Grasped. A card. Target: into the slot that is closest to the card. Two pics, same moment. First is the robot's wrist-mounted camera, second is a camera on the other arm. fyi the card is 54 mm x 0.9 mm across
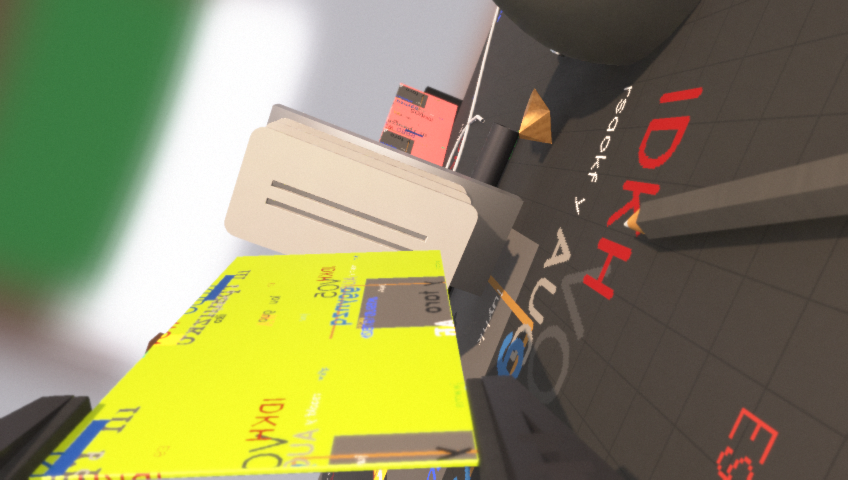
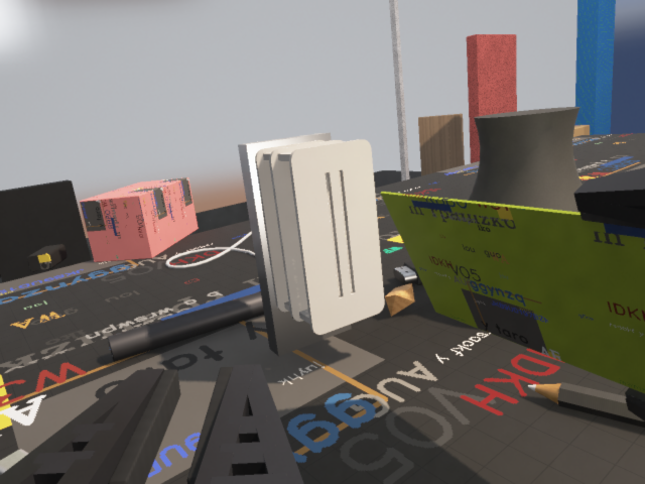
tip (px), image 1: (339, 254)
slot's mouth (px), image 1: (350, 211)
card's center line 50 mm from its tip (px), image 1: (307, 338)
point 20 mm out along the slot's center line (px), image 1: (345, 227)
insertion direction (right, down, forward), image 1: [-0.04, -0.29, 0.96]
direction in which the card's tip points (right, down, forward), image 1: [-0.03, -0.28, 0.96]
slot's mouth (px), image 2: (346, 234)
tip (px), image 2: (410, 255)
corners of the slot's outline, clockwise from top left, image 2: (338, 171), (342, 171), (354, 292), (351, 293)
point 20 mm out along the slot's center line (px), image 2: (374, 241)
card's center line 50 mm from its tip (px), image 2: (533, 288)
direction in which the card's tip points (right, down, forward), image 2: [-0.51, -0.15, 0.85]
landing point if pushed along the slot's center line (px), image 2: (345, 236)
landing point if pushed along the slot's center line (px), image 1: (352, 215)

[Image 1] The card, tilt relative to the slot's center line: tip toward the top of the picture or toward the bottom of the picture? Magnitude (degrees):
0°

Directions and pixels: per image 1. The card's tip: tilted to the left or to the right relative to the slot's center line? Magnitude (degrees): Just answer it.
right, 1°

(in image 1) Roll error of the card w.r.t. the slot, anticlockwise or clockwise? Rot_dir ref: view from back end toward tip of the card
anticlockwise

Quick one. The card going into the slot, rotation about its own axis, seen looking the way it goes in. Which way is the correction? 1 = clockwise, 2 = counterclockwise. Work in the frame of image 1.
1

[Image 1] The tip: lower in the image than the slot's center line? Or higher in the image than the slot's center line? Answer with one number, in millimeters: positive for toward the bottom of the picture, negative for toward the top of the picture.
1.4

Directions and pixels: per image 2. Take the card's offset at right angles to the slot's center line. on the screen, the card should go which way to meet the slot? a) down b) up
b

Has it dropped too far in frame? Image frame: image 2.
Yes
